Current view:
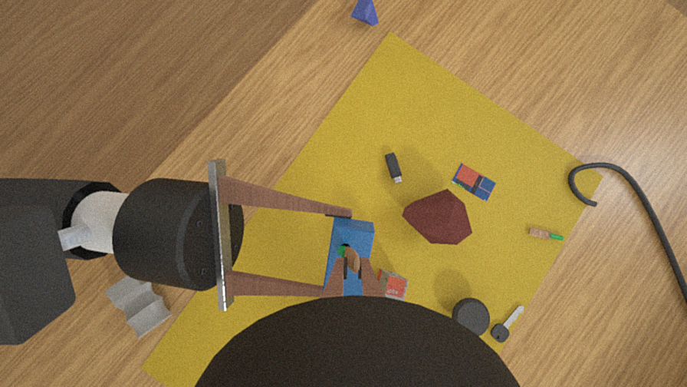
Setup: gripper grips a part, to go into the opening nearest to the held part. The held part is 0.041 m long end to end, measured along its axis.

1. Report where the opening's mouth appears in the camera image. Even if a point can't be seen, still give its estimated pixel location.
[345, 247]
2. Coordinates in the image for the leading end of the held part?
[342, 250]
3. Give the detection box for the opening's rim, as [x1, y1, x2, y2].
[340, 243, 350, 252]
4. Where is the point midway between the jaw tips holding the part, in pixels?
[352, 260]
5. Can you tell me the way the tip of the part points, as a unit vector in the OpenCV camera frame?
[-0.18, 0.01, 0.98]
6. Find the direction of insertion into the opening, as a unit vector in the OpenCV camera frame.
[0.03, -0.29, 0.96]
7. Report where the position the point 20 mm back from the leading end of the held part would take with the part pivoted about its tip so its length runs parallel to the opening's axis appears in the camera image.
[341, 267]
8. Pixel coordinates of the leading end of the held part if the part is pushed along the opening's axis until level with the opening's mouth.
[342, 249]
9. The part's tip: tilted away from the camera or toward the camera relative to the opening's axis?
away
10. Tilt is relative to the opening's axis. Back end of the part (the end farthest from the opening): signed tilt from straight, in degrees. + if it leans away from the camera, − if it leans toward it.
-17.9°
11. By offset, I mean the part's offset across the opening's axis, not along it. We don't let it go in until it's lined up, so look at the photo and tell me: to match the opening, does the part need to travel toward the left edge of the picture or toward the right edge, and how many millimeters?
Toward the right edge, 2 mm
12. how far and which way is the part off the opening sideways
2 mm left
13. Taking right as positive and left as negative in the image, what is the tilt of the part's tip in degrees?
-10.9°
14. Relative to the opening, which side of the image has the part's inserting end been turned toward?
Left
